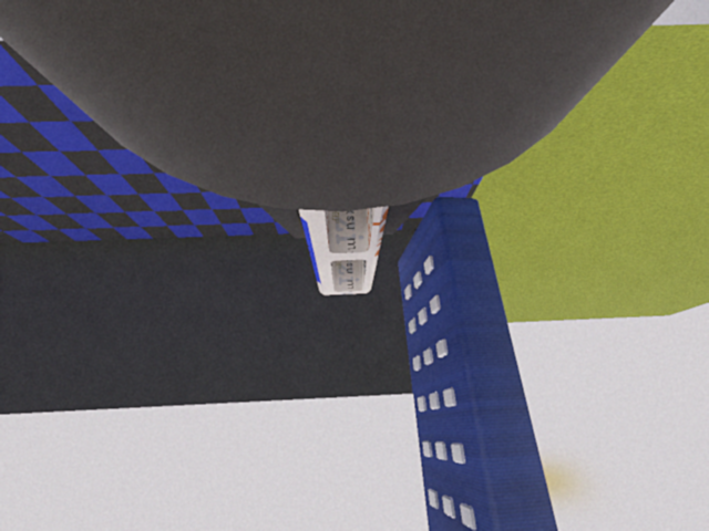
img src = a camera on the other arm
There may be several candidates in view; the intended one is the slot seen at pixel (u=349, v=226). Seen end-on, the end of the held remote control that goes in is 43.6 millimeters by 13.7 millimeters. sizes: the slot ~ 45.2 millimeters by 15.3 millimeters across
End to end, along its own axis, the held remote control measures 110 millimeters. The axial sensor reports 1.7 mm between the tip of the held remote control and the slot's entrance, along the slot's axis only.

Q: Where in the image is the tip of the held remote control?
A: (431, 233)
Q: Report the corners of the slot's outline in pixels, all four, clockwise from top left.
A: (321, 188), (378, 186), (368, 252), (329, 253)
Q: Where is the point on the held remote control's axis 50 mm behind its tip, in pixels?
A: (457, 388)
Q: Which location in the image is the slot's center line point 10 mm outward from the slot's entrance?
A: (350, 254)
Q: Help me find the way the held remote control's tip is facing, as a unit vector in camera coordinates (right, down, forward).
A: [-0.05, -0.90, 0.43]
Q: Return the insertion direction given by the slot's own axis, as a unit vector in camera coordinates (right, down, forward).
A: [-0.05, -0.93, 0.35]
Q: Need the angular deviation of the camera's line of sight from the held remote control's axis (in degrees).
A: 61.1°
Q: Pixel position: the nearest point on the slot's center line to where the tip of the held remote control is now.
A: (349, 230)
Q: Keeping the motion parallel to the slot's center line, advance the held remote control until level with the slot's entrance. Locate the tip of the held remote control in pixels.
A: (431, 229)
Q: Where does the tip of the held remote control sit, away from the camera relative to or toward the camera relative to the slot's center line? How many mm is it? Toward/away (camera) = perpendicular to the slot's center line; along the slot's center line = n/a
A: away, 9.0 mm
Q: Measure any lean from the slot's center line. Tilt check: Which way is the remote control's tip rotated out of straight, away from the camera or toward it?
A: The tip is rotated 4.4° away from the camera.
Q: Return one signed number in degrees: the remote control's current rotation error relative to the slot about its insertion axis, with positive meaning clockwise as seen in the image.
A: 6.9
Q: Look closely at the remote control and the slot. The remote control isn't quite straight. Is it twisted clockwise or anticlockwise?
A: clockwise
